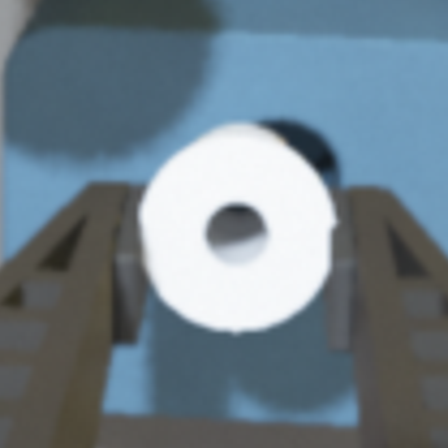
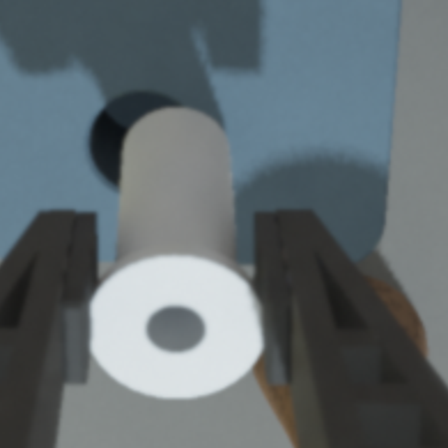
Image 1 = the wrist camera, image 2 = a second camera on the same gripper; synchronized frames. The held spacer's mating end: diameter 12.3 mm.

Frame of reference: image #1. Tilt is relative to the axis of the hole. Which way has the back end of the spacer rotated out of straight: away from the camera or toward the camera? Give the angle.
Toward the camera, 10°
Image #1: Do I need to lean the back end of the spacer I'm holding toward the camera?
No.
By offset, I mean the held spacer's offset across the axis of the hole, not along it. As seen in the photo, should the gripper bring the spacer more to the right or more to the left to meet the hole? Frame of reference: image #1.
It should bring it more to the right.
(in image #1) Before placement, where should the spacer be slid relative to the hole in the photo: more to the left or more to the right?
It should be slid more to the right.
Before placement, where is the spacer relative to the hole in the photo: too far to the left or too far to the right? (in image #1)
It's too far to the left.
